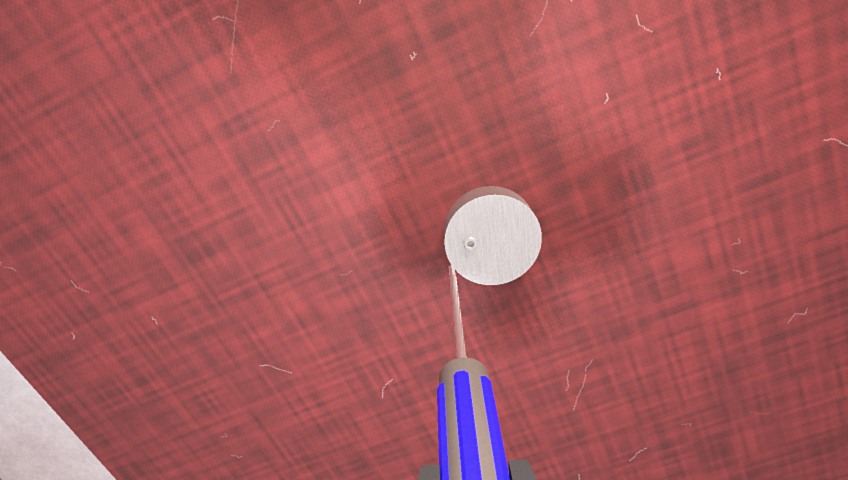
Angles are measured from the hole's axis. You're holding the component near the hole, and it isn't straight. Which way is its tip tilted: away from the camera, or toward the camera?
toward
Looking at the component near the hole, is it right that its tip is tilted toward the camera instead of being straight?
Yes
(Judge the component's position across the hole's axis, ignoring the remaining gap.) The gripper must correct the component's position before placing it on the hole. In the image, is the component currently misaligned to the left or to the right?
To the left
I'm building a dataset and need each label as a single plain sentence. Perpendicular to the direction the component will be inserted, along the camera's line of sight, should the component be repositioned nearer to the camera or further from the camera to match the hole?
It should be repositioned further from the camera.
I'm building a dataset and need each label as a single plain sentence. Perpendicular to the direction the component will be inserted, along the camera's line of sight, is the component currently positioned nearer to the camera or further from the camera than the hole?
It is positioned nearer to the camera.
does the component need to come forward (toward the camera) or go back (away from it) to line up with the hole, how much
back, 2.9 mm
